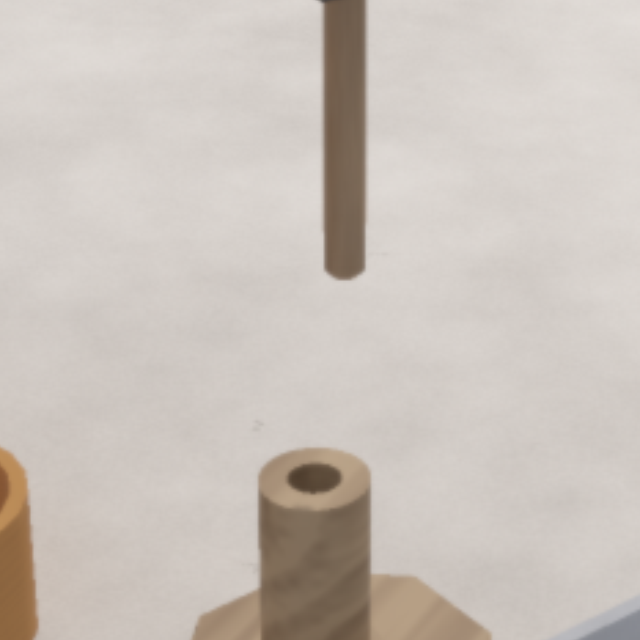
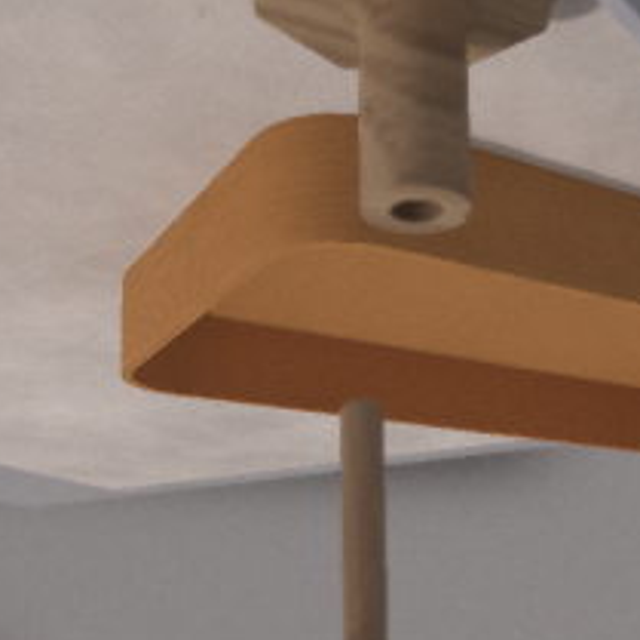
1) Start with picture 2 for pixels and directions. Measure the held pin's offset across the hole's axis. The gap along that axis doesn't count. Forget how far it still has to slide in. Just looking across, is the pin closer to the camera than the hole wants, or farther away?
closer
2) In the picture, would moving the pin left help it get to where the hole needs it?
No
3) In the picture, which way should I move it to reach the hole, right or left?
right
